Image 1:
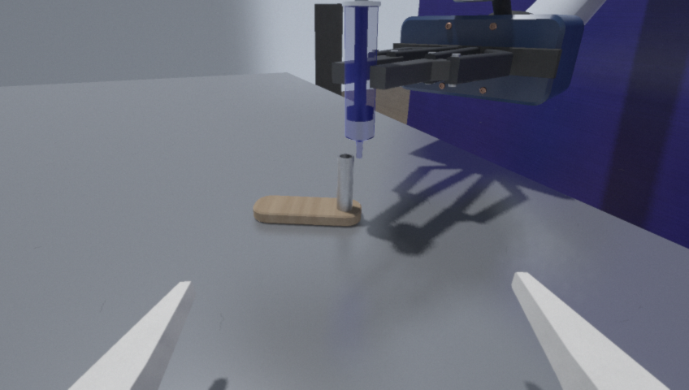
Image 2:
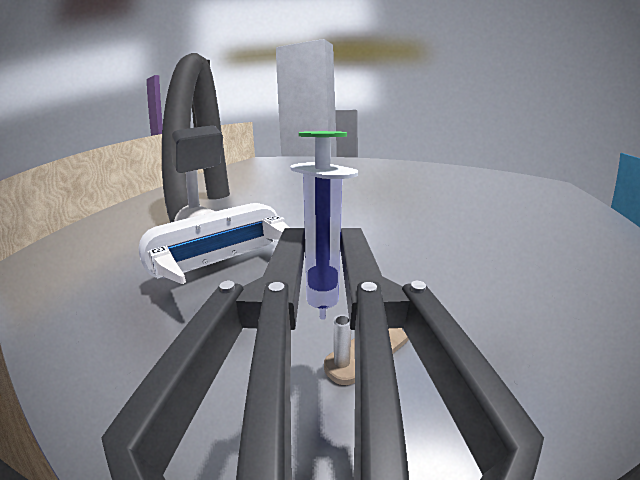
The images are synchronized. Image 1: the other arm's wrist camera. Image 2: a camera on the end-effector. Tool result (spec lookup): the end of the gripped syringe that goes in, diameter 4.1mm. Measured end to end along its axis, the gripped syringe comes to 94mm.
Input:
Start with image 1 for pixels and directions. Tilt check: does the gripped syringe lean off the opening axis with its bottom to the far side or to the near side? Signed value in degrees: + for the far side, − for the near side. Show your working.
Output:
If it were straight, the gripped syringe would be seen about 69° from end-on
It's seen about 70° from end-on
Its rear end leans 70 - 69 = 1° to the far side, so its bottom points to the near side
So: -1
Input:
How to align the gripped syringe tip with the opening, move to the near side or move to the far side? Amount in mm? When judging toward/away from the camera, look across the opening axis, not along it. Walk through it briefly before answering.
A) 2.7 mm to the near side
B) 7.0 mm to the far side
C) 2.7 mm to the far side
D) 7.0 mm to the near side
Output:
Image 1: bottom at (359, 157), opening at (345, 156)
Image 2: bottom at (322, 317), opening at (342, 320)
Let g be the gap along the axis, d the offset away from image 1's camera, and s the offset to the right in image 1
s ≈ 7.9 mm
In image 1 it looks -0.6 mm out along the axis: 0.93 g + 0.36 d - 0.01 s = -0.6
In image 2 it looks 1.4 mm out along the axis: 0.75 g - 0.48 d - 0.45 s = 1.4
Solving: g = 2.1 mm, d = -7.0 mm
So: B
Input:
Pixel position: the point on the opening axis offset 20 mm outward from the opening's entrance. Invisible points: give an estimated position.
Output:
(346, 123)
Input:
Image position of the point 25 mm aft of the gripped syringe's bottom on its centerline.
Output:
(359, 114)
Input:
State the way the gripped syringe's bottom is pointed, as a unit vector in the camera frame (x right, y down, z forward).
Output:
[0.00, 0.90, 0.43]
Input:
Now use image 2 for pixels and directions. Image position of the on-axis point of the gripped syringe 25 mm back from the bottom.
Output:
(322, 279)
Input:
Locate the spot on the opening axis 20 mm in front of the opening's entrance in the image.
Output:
(342, 290)
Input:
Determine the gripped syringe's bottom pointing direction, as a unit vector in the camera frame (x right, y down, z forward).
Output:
[0.00, 0.91, 0.41]
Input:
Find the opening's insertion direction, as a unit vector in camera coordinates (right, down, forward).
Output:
[0.04, 0.91, 0.41]
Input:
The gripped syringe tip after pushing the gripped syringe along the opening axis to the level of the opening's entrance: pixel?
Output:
(322, 320)
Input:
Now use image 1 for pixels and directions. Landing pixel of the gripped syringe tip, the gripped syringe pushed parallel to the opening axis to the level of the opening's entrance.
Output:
(359, 161)
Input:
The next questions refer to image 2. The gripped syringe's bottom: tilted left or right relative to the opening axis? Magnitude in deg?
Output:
Left, 2 deg
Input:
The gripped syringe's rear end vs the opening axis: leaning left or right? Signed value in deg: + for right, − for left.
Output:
2
